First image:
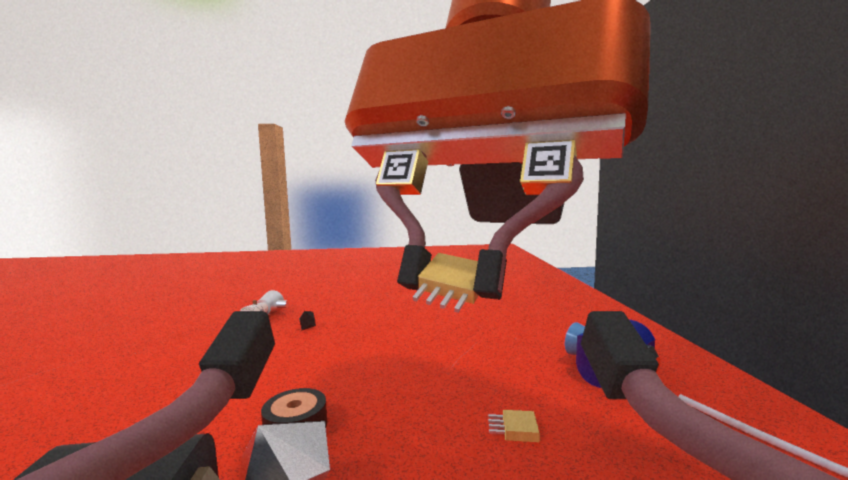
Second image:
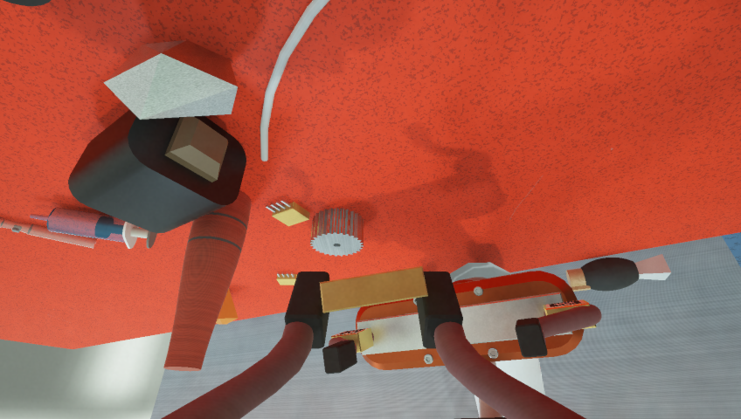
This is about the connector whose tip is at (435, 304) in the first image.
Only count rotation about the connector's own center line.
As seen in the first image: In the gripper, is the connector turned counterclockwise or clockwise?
Clockwise
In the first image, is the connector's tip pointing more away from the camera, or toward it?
Toward
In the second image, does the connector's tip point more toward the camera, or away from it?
Away
